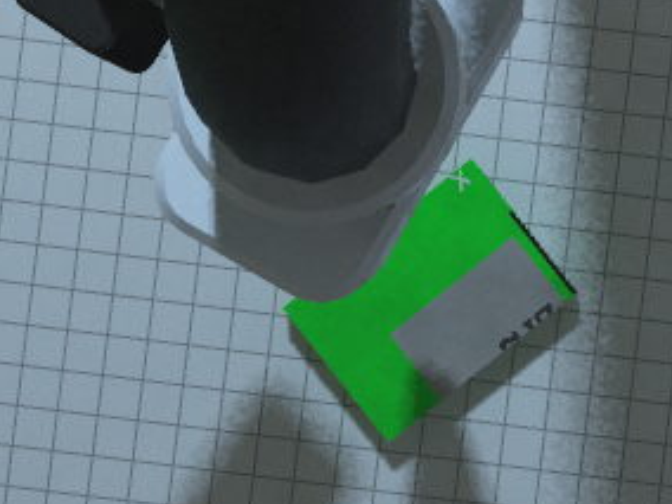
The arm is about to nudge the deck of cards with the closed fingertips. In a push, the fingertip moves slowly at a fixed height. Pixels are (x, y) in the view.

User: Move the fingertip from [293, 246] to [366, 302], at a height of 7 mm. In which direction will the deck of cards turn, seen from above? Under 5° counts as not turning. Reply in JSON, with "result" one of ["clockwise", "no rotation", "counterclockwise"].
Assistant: {"result": "counterclockwise"}
